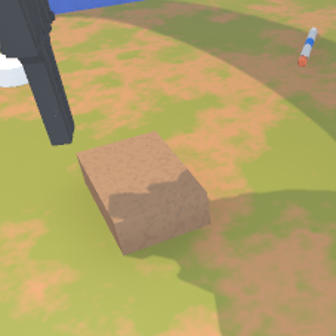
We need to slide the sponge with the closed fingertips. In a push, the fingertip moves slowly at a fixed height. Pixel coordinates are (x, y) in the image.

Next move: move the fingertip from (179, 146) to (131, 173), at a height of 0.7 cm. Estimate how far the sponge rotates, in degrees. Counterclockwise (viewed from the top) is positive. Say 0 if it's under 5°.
28
